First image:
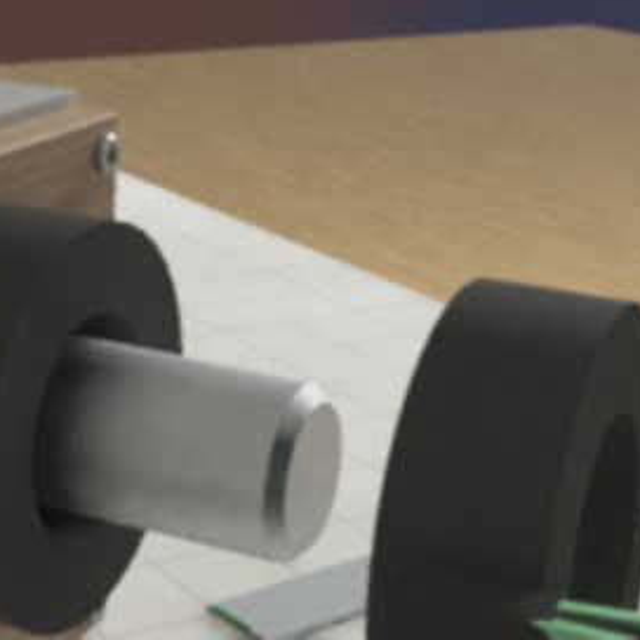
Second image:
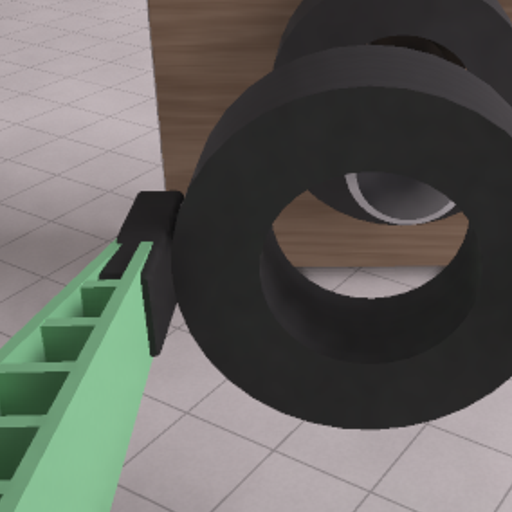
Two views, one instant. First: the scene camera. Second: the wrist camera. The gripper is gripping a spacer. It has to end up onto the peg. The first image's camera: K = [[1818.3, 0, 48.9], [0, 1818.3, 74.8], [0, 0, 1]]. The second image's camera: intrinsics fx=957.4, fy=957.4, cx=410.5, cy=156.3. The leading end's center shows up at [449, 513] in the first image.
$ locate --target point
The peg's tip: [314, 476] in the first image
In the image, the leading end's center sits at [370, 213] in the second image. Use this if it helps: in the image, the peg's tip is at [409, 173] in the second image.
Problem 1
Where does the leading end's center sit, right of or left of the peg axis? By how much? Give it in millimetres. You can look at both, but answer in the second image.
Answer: 6.7 mm left
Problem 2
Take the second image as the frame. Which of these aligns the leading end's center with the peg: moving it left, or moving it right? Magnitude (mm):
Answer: 6.7 mm right
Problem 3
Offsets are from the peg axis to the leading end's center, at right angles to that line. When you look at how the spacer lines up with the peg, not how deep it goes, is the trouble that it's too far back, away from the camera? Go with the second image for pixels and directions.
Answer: No
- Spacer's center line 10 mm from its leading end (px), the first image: [535, 533]
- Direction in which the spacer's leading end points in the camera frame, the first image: [-0.86, -0.10, 0.49]
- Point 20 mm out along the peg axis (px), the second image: [414, 227]
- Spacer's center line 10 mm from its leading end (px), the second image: [371, 245]
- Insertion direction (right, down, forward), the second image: [-0.04, -0.41, 0.91]
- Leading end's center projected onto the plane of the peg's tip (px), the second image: [370, 162]
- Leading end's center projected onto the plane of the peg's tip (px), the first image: [293, 478]
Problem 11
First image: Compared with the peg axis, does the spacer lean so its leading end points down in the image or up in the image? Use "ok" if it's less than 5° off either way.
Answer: ok
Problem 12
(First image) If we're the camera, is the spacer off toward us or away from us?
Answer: toward us
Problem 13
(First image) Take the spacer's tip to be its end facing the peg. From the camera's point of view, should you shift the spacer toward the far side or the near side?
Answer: The far side
